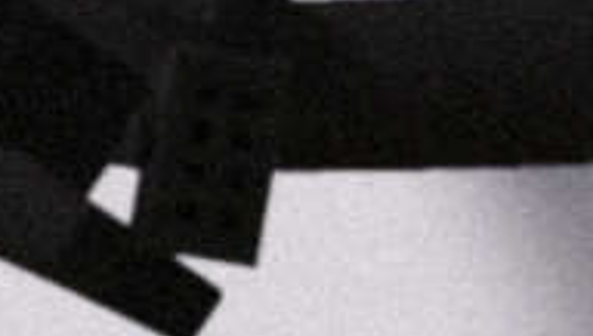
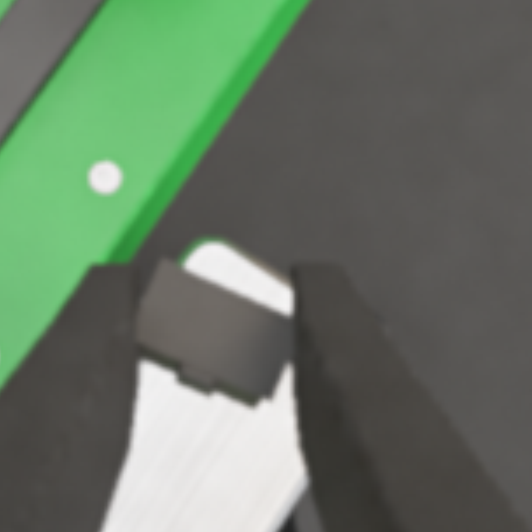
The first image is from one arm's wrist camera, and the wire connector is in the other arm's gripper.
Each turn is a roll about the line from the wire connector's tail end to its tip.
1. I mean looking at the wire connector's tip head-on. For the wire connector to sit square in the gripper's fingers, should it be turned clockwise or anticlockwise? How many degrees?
Clockwise, 24°
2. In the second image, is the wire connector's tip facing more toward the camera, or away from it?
Away
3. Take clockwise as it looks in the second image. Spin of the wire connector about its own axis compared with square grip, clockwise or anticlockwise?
Clockwise
